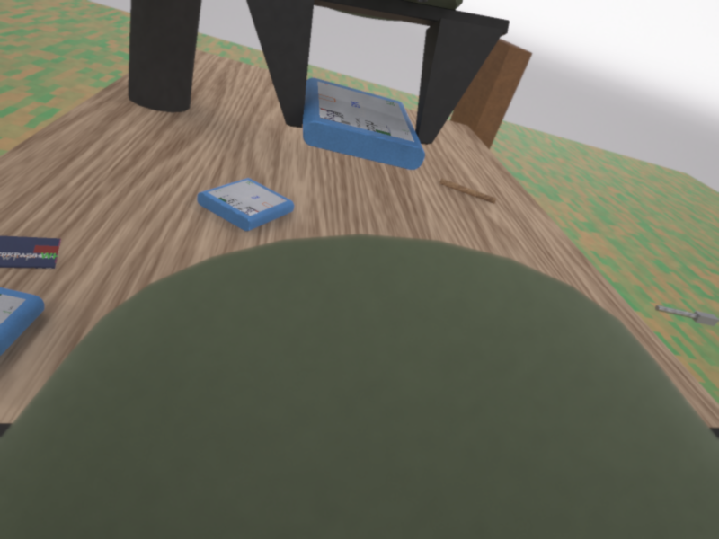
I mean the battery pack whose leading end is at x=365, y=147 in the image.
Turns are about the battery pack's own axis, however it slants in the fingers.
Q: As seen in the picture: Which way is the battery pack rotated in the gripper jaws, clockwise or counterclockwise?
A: clockwise
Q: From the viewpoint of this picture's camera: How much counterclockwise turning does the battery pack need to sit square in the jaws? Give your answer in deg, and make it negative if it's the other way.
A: 7
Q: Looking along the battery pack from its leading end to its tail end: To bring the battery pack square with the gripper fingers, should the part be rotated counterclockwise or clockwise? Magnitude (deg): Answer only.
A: 7 degrees counterclockwise
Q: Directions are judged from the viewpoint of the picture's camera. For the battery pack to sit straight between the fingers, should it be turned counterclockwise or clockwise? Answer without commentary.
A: counterclockwise
